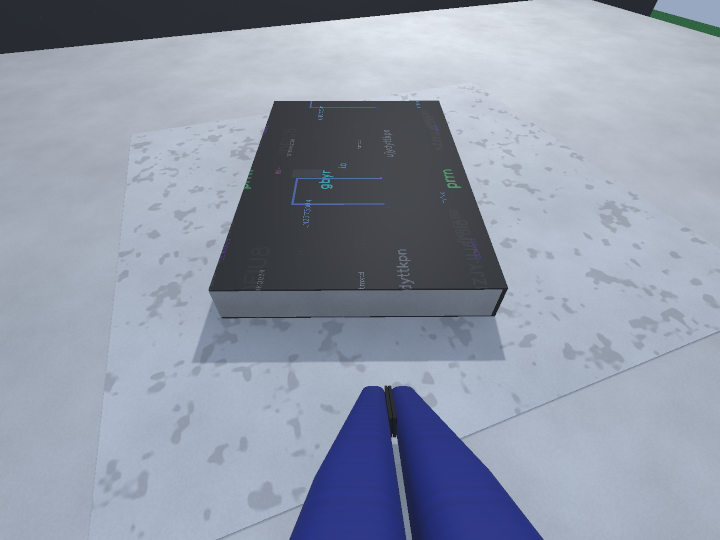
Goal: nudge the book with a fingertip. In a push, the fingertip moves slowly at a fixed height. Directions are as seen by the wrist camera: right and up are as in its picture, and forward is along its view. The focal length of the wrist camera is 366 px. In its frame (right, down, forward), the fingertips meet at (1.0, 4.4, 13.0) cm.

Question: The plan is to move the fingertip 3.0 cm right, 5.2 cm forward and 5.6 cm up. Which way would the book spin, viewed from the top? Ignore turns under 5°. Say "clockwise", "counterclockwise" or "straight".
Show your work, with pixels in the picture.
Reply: The push goes from (387, 394) to (440, 244).
In the picture, it goes mostly up.
The center of mass is at (357, 182).
The push's line passes right of the center of mass.
Pushing up, right of the center of mass, turns it counterclockwise.
Answer: counterclockwise

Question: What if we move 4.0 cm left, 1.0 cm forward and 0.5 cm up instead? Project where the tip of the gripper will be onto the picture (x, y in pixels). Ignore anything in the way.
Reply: (282, 370)

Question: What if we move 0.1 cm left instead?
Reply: (386, 394)

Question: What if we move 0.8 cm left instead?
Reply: (364, 394)
